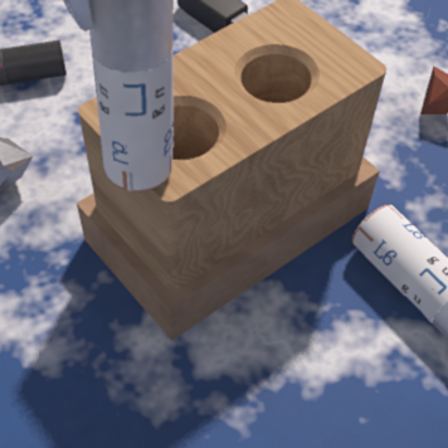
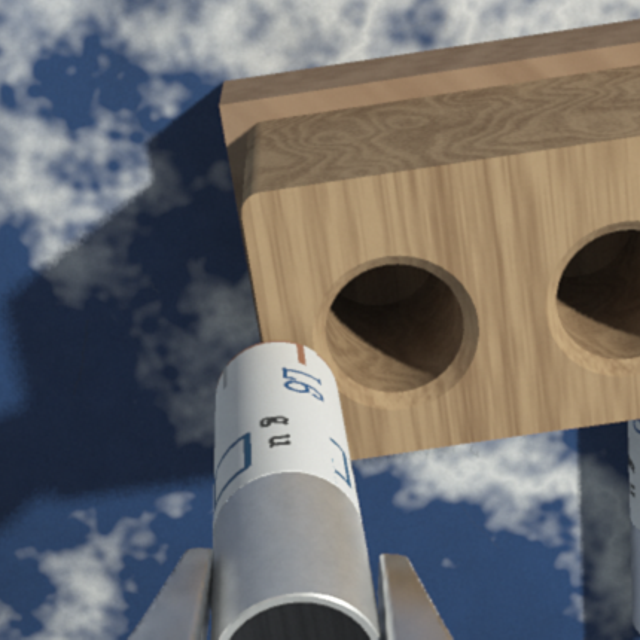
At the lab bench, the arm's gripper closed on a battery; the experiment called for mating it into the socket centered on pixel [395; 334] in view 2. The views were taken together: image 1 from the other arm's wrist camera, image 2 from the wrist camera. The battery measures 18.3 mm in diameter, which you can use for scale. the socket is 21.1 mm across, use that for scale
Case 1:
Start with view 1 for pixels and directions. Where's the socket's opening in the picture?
(181, 127)

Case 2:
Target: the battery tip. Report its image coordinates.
(138, 166)

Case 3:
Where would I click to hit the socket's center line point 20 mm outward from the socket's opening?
(180, 71)

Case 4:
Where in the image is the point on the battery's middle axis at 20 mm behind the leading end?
(135, 110)

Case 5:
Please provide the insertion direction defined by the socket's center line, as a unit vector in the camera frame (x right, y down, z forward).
[0.02, 0.52, 0.85]

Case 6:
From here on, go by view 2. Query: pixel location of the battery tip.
(276, 395)

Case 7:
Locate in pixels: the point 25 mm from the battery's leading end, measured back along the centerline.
(283, 478)

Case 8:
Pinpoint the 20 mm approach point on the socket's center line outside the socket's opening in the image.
(408, 391)

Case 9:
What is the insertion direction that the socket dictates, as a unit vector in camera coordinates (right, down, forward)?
[-0.03, -0.30, 0.95]

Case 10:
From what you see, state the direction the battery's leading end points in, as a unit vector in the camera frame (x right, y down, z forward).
[-0.06, -0.30, 0.95]

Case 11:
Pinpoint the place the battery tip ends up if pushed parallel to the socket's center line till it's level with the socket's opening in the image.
(276, 388)

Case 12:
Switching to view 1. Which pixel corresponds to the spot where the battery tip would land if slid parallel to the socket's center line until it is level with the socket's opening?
(139, 172)

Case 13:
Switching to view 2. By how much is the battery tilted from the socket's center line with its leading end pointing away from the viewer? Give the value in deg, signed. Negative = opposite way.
0

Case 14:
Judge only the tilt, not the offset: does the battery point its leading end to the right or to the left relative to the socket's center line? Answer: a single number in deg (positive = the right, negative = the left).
-2

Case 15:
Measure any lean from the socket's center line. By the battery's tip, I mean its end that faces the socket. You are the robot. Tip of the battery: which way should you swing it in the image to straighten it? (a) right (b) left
a

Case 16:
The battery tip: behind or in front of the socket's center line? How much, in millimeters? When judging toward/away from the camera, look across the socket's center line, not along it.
7 mm behind

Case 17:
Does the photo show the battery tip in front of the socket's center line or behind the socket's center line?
behind

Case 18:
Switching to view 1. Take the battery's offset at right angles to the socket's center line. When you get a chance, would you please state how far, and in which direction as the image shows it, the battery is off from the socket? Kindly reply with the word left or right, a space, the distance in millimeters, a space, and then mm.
left 13 mm

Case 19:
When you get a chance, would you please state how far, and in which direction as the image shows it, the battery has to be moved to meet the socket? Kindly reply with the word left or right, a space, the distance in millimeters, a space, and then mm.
right 13 mm

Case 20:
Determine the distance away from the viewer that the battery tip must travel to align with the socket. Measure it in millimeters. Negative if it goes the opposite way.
16

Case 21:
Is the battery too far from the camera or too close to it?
Too close to the camera, by 16 mm.

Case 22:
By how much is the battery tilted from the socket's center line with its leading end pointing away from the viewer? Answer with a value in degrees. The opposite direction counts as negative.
-1
